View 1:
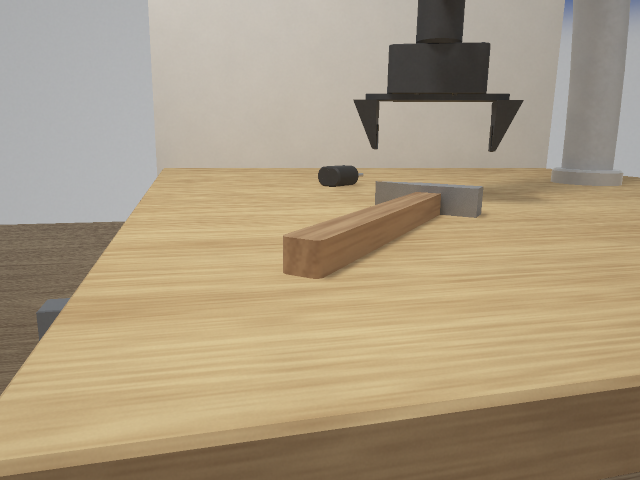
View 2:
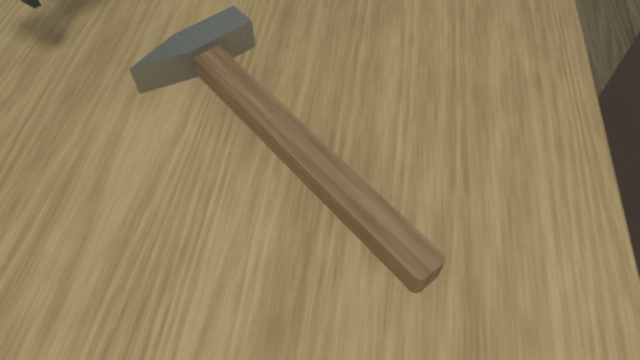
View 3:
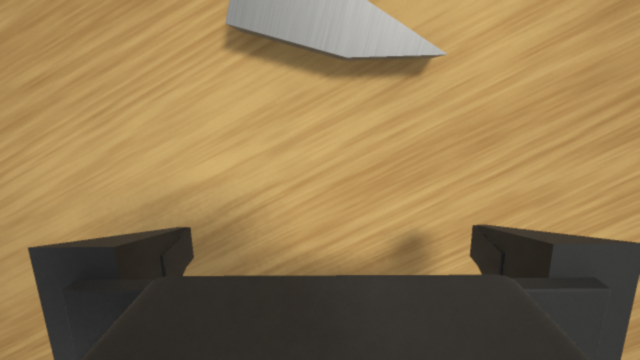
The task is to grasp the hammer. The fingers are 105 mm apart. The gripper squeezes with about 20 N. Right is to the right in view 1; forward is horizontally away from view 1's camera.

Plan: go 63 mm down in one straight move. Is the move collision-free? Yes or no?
No
